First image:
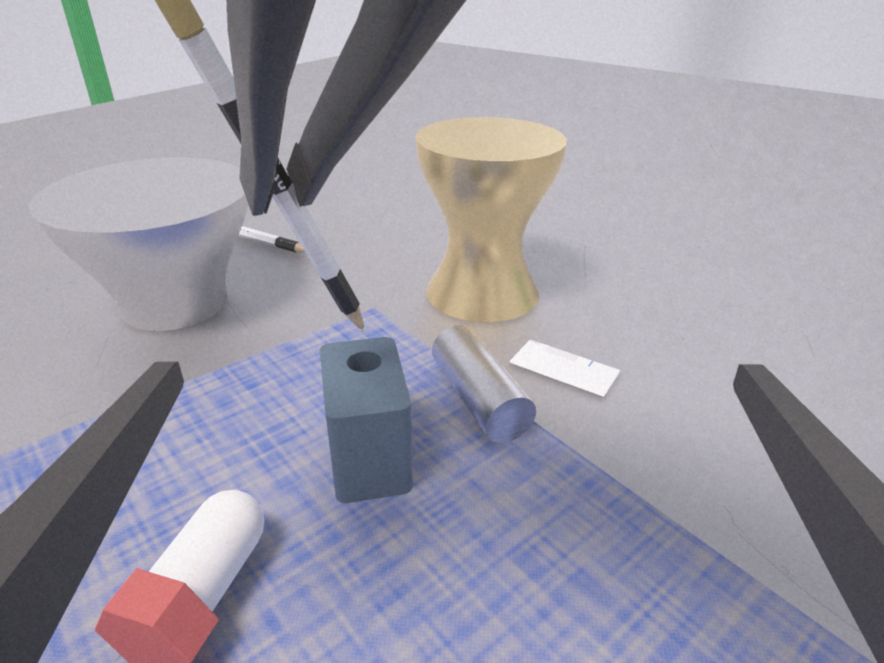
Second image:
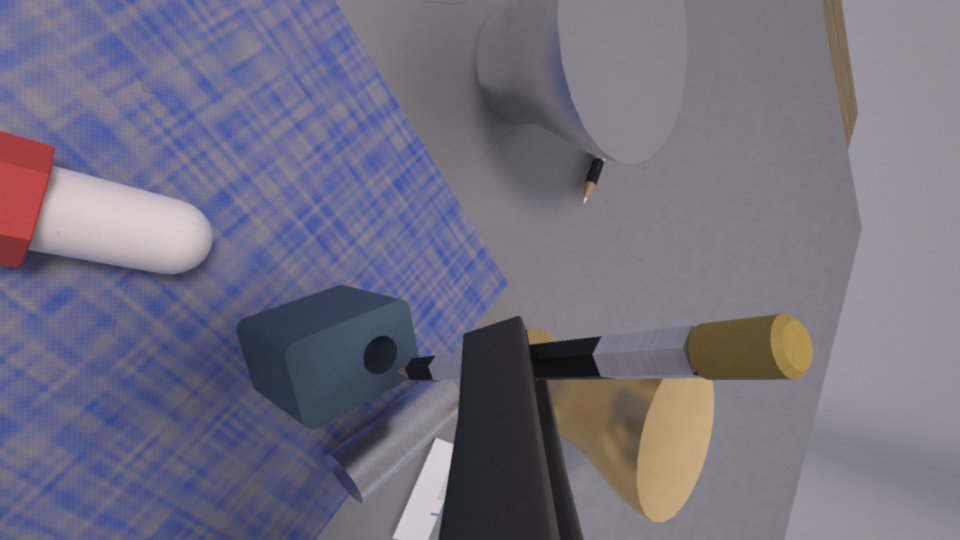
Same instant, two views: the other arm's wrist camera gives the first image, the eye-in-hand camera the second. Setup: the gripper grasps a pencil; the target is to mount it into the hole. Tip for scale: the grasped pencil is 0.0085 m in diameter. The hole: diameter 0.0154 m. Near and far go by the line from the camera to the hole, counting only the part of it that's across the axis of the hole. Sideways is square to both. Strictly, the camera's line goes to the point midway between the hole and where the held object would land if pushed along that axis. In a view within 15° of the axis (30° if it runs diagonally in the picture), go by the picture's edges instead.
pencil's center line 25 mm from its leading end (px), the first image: (341, 291)
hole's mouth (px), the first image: (364, 361)
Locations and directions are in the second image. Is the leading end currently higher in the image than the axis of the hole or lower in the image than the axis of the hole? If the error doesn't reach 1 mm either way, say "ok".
lower
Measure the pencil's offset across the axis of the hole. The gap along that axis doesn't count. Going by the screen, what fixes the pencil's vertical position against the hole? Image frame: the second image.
Bring it higher
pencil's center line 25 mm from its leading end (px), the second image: (427, 369)
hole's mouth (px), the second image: (380, 355)
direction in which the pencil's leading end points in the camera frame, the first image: [0.30, 0.66, 0.69]
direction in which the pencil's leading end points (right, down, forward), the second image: [-0.49, 0.19, 0.85]
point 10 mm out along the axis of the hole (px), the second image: (395, 361)
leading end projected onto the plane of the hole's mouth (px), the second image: (375, 360)
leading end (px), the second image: (399, 370)
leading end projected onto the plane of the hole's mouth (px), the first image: (367, 364)
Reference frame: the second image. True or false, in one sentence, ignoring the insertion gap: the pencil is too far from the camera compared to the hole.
False, it is not too far from the camera.
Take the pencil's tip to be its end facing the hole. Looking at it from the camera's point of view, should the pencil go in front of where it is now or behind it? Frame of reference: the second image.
behind
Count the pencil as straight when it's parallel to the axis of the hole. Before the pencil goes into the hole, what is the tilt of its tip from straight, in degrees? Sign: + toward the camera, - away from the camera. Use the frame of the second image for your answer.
-20°
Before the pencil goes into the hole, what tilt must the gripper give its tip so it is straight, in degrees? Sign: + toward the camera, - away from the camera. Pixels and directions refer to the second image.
+20°
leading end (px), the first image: (365, 333)
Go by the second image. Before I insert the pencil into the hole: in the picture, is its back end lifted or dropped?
Lifted
